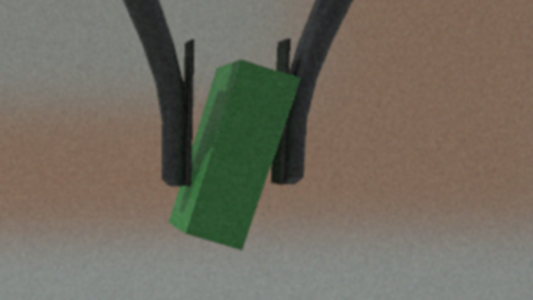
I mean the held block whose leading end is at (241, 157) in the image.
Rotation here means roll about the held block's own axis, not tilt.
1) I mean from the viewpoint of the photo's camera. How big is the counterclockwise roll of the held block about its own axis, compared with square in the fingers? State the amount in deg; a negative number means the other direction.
-17

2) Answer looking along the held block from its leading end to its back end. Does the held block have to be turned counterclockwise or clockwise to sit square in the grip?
Counterclockwise

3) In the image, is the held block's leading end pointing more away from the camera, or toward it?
Toward
